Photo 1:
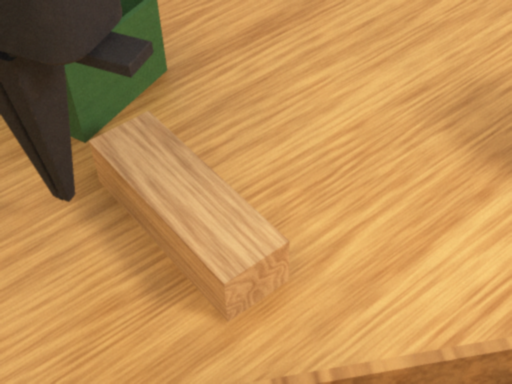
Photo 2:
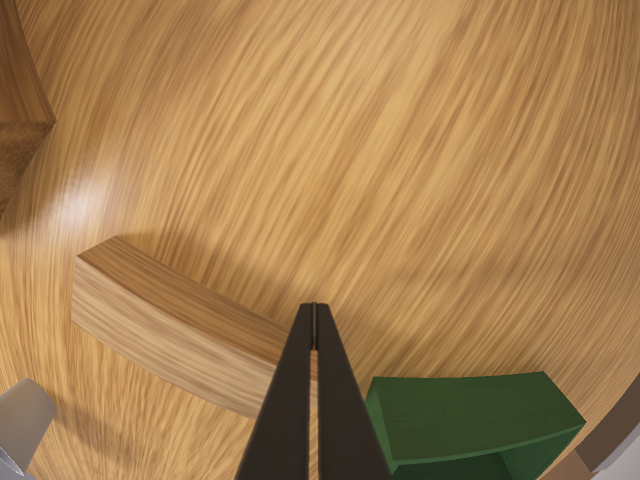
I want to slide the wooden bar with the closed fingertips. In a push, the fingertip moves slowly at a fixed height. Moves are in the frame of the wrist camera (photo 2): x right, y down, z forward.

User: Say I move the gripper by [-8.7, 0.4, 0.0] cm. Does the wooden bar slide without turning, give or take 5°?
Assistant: No.
